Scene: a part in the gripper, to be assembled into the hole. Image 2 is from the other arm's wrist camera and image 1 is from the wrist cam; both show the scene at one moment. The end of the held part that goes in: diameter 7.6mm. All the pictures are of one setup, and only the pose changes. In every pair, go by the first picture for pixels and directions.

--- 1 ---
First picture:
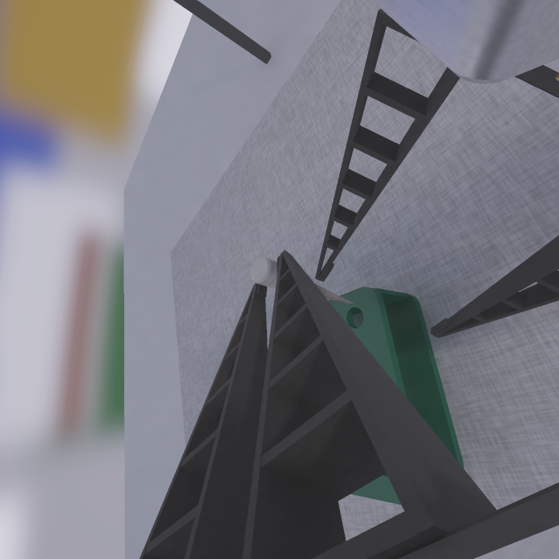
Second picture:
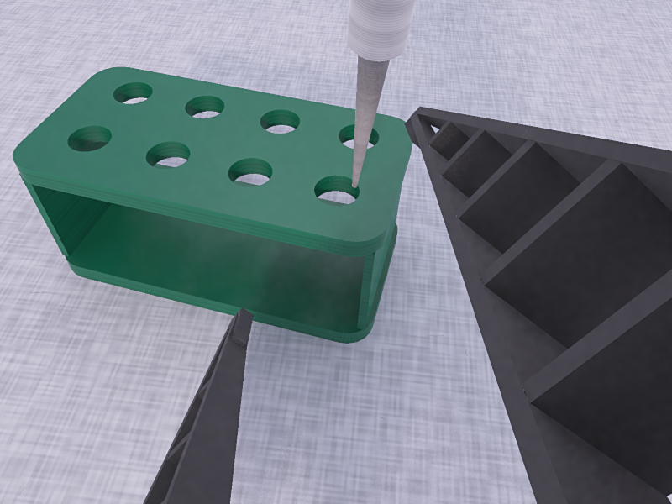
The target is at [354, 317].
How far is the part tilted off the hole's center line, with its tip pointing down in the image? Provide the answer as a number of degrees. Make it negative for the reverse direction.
7
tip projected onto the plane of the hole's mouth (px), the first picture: [361, 304]

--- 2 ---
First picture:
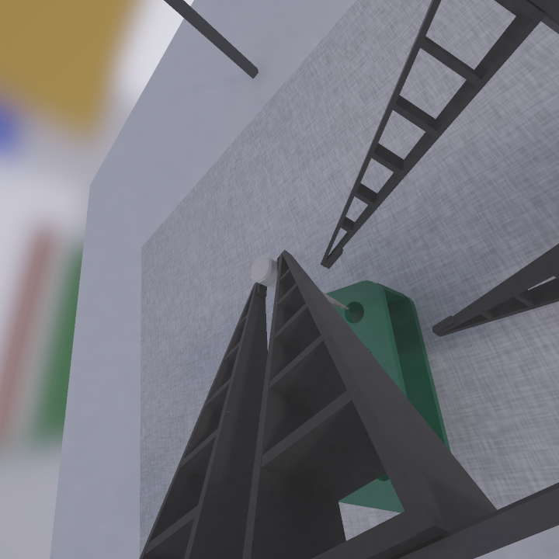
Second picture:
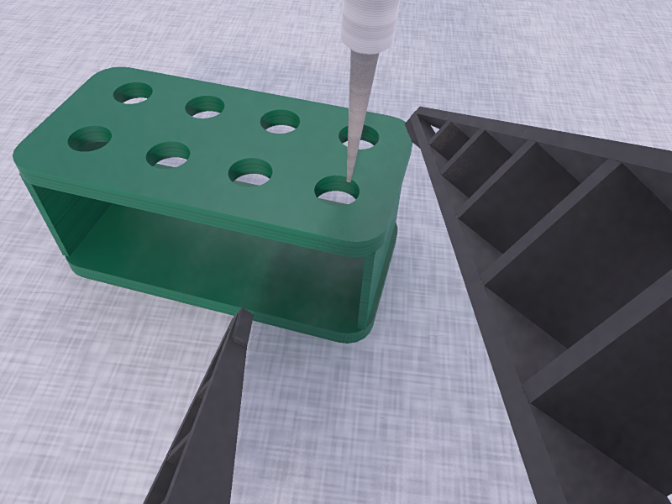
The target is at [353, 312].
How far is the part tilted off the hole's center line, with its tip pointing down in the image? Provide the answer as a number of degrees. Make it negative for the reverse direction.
5
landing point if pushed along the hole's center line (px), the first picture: [349, 309]

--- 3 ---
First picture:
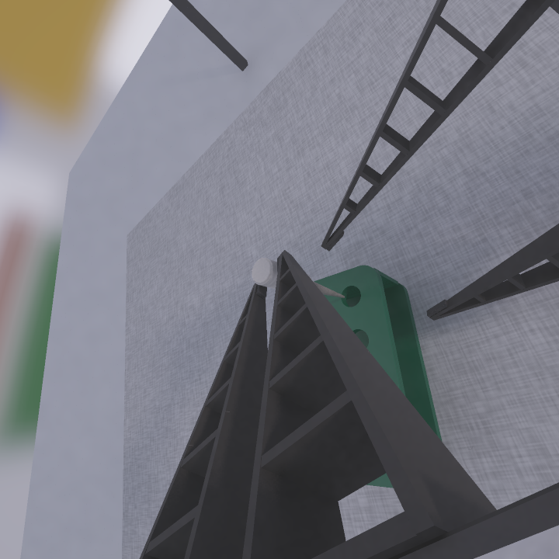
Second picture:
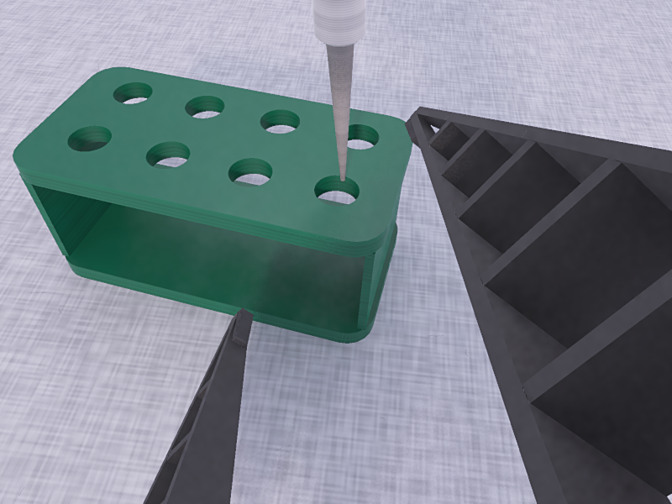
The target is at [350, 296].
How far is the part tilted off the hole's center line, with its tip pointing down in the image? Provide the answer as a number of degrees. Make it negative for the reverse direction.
-1
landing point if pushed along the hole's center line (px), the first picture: [344, 297]

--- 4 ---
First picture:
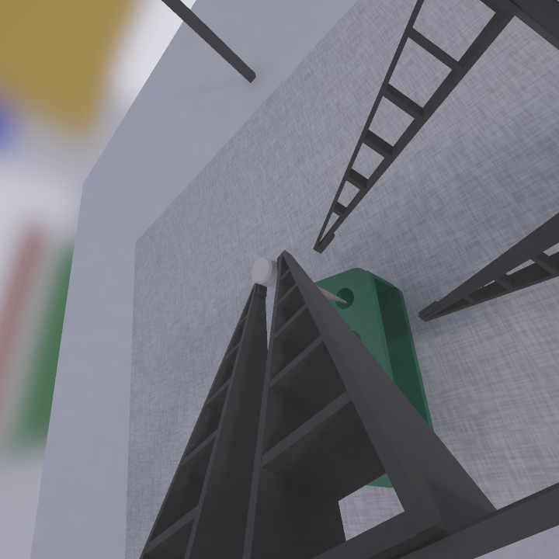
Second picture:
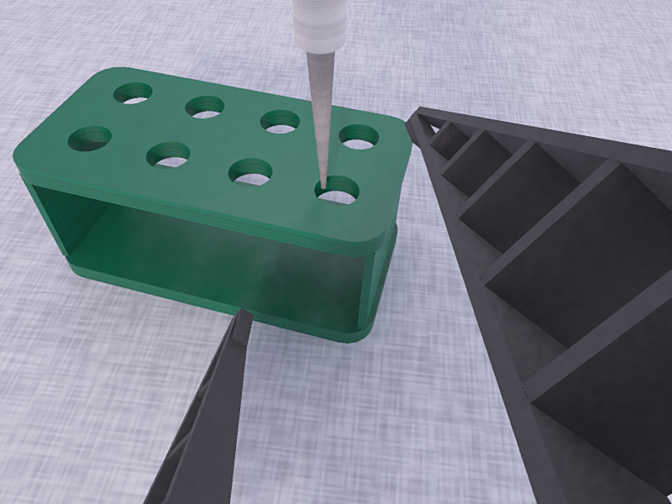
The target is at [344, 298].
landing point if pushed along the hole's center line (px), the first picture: [347, 303]

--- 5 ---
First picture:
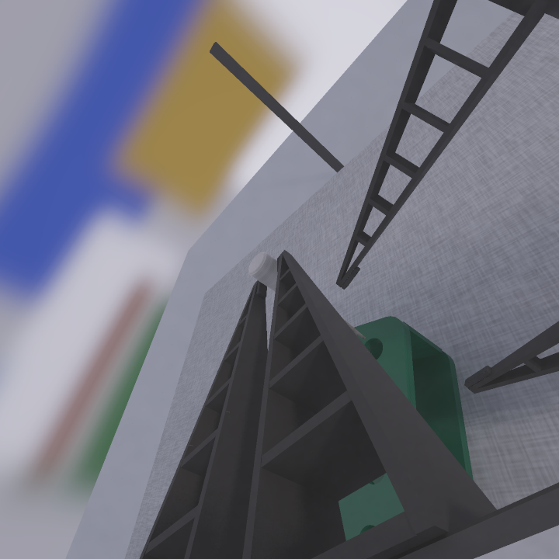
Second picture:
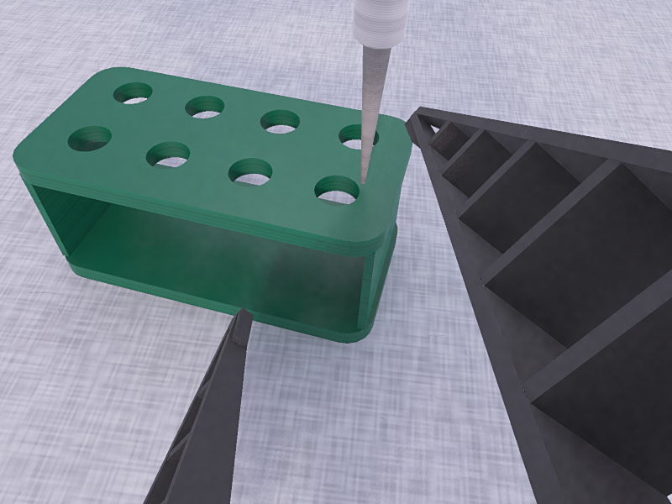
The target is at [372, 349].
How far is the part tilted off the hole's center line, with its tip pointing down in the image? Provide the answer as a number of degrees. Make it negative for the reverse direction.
2
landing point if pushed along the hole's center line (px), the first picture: [366, 339]
